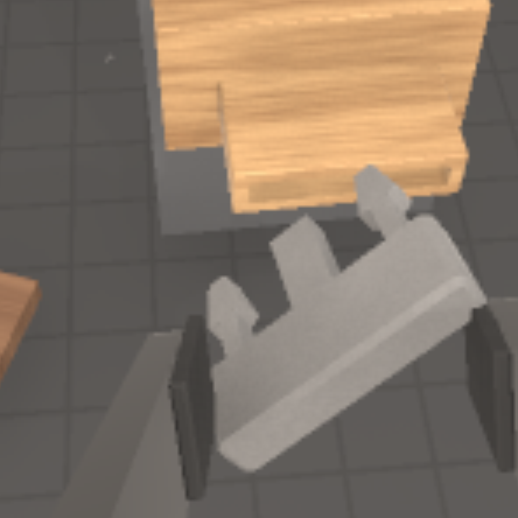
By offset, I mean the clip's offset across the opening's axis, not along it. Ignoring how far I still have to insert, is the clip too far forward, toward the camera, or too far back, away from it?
It's too far forward.
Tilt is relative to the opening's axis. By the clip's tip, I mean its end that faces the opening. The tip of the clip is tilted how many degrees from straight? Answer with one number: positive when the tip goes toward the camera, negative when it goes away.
-18°
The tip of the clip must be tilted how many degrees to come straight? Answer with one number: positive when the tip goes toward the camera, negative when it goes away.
+18°
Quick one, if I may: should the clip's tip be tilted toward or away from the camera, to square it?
Toward
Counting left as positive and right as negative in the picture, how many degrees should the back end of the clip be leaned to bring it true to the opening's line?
7°
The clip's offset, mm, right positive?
-10 mm
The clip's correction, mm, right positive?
10 mm
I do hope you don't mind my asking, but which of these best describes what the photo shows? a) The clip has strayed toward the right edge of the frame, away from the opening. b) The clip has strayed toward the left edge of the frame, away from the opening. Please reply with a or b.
b
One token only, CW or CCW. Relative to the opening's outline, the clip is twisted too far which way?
CCW
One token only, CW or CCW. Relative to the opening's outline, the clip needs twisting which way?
CW
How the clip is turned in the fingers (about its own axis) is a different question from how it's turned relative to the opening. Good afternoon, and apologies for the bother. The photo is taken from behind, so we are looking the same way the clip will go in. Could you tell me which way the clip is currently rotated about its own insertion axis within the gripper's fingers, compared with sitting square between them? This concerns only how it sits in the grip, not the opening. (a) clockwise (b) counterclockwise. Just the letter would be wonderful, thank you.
b
